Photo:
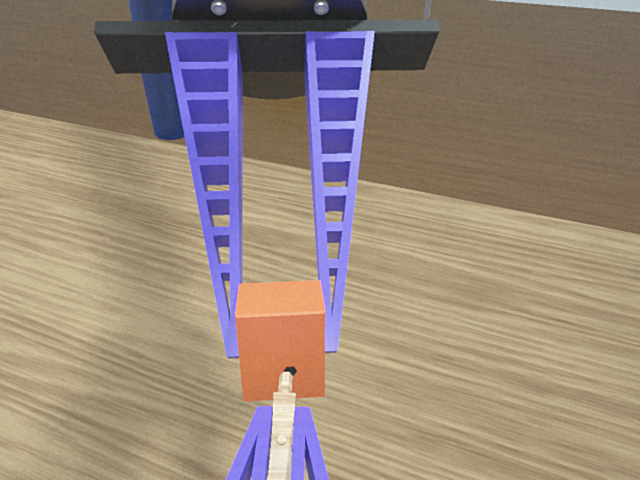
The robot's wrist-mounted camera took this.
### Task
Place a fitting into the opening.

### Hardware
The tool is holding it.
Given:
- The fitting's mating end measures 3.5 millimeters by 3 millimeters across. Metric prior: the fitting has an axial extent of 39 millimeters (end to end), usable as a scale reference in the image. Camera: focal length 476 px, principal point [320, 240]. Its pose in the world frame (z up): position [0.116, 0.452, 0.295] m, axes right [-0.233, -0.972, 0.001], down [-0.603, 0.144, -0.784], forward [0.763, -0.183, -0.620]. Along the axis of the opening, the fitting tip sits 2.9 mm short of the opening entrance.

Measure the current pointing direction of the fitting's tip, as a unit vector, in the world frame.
[0.97, -0.23, -0.06]
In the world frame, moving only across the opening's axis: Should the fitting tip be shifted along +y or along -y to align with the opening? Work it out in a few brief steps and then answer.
Move right ≈ 1.2 mm, along [-0.15, -0.99, -0.02]
Move to the far side ≈ 1.1 mm, along [-0.20, 0.05, -0.98]
y: 1.2 × -0.99 + 1.1 × 0.05 = -1.1 mm
Answer: -y
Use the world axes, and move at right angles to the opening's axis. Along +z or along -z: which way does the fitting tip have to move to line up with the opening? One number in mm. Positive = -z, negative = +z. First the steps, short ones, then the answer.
Move right ≈ 1.2 mm, along [-0.15, -0.99, -0.02]
Move to the far side ≈ 1.1 mm, along [-0.20, 0.05, -0.98]
z: 1.2 × -0.02 + 1.1 × -0.98 = -1.1 mm
Answer: 1.1
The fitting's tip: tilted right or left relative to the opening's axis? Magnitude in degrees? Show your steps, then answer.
Tip at [286, 375]
20 mm back along its center line: [281, 443]
If it were straight, that would be at [287, 435]
The difference has a component of 6.4 px left
At about 4.27 px/mm, that's 6.4 / 4.27 = 1.5 mm
Its tail end leans asin(1.5 / 20) = 4° that way, so its tip points right
Answer: 4° right
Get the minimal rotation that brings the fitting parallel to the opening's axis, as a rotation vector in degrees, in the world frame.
[2, 8, 4]
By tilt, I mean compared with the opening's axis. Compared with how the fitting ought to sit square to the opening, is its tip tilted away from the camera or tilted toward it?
Toward it
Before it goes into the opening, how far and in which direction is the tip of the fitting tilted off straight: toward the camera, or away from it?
9° toward the camera
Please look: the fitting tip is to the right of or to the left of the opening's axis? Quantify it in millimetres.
1.2 mm left
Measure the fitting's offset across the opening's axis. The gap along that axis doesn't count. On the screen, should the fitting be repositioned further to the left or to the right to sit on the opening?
It should be repositioned further to the right.
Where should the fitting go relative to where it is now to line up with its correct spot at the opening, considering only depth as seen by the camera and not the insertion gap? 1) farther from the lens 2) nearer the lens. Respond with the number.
1
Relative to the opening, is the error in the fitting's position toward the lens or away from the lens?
Toward the lens
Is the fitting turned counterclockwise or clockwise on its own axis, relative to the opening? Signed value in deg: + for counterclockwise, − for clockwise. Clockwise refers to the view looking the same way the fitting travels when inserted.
-4
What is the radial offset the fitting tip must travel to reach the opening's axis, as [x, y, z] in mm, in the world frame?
[-0.4, -1.1, -1.1]
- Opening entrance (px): [290, 371]
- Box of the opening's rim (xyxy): [283, 366, 297, 376]
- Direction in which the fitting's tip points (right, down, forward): [-0.01, -0.57, 0.82]
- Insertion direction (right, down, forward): [-0.08, -0.44, 0.89]
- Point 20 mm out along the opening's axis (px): [292, 428]
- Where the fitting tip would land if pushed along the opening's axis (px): [285, 368]
